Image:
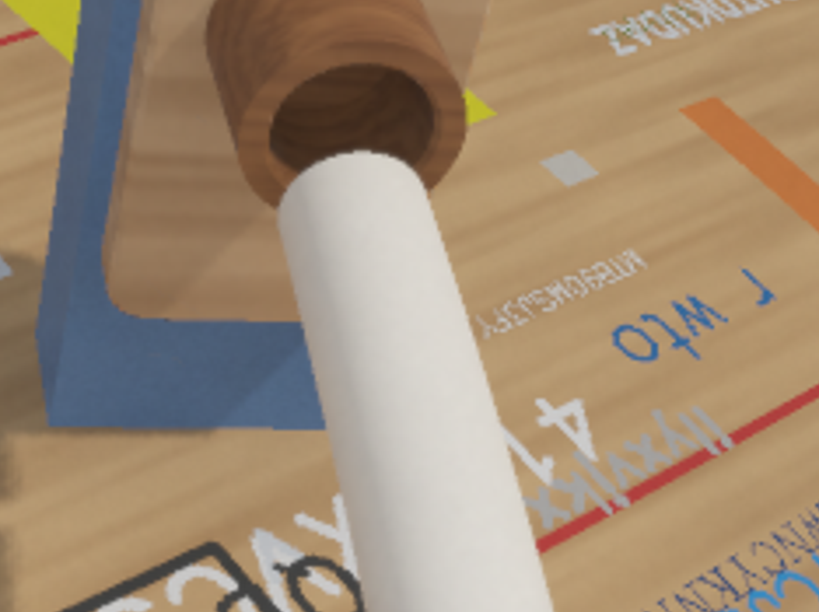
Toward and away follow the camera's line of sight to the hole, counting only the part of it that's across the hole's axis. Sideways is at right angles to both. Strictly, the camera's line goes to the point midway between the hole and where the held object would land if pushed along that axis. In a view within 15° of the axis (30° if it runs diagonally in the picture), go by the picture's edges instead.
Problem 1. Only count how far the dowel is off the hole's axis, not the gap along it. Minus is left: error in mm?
-2.4 mm
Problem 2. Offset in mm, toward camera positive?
-5.0 mm
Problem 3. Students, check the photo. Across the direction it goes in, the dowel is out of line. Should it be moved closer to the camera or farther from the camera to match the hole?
Closer
